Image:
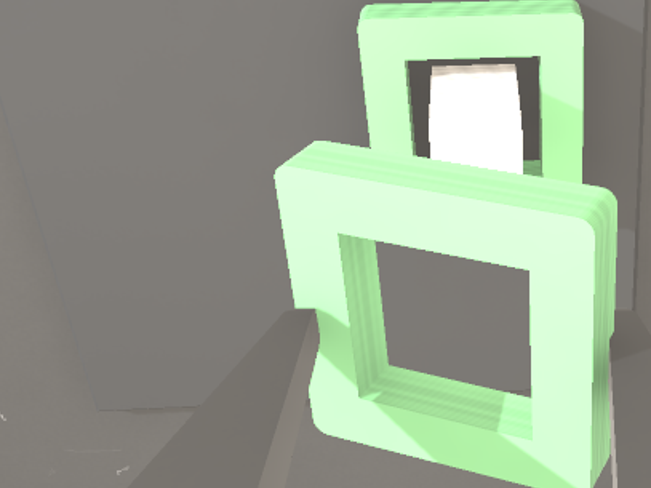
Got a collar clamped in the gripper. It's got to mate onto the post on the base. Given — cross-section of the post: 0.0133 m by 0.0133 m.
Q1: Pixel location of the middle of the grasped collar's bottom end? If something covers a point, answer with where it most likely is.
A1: [465, 306]
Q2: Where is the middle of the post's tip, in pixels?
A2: [477, 166]
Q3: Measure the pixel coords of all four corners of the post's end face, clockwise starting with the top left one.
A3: [428, 125], [521, 122], [523, 205], [435, 208]
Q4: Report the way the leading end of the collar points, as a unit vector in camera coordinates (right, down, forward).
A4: [0.36, -0.52, 0.77]
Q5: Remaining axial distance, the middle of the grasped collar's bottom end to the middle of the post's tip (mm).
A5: 47.4 mm
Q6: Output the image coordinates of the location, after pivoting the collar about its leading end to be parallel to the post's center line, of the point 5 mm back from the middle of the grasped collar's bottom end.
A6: [465, 332]
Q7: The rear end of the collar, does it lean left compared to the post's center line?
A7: Yes
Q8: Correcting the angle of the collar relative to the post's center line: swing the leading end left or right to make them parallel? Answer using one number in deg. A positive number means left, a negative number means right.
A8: 25
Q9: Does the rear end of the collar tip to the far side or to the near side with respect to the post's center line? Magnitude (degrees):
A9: 0°
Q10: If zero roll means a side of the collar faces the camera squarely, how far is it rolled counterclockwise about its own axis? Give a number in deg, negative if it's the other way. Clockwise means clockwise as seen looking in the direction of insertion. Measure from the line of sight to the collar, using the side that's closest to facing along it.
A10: 36
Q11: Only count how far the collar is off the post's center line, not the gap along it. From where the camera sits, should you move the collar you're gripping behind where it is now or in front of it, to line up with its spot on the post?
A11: Behind
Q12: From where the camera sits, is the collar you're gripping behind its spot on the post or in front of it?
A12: In front
